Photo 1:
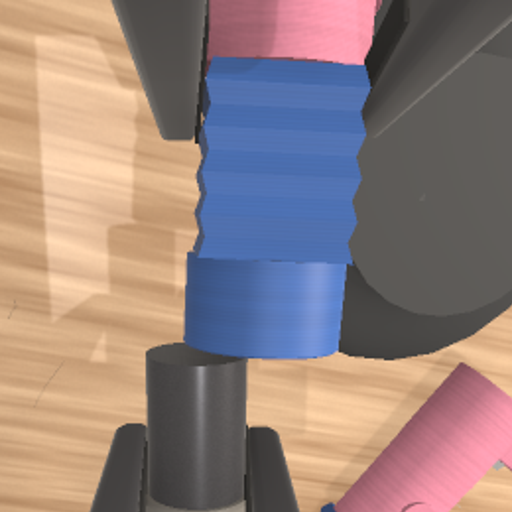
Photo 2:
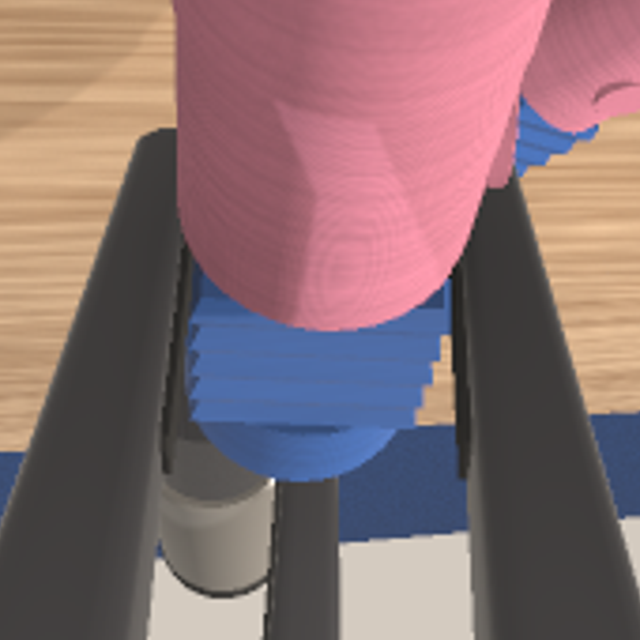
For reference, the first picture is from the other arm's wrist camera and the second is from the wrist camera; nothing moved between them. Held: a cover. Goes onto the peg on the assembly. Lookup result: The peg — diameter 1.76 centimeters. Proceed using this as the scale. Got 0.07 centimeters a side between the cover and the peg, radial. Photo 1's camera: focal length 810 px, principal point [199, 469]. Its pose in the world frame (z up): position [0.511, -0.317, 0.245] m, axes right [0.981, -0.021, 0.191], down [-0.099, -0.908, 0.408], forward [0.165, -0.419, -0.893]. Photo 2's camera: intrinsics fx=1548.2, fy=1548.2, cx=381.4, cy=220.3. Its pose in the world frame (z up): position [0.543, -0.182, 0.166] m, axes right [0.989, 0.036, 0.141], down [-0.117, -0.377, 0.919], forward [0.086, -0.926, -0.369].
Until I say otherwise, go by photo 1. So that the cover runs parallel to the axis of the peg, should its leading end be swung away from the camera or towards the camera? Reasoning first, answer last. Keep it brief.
If it were straight, the cover would be seen about 77° from end-on
It's seen about 81° from end-on
Its tail end leans 81 - 77 = 4° away from the camera, so its leading end points towards the camera
Answer: Away
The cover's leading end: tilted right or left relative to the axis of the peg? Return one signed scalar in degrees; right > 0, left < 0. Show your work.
Leading end at [260, 345]
50 mm back along its center line: [282, 17]
If it were straight, that would be at [270, 13]
The difference has a component of 13.0 px right
At about 6.68 px/mm, that's 13.0 / 6.68 = 1.9 mm
Its tail end leans asin(1.9 / 50) = 2° that way, so its leading end points left
Answer: -2
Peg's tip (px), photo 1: [196, 353]
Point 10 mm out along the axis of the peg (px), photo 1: [196, 294]
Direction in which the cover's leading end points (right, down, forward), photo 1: [-0.04, 0.95, 0.31]
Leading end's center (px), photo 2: [298, 373]
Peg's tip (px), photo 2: [205, 370]
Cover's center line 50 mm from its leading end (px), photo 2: [332, 153]
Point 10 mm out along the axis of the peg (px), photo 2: [202, 339]
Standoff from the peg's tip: 1.5 mm
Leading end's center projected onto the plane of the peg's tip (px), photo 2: [298, 377]
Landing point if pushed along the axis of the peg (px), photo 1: [260, 353]
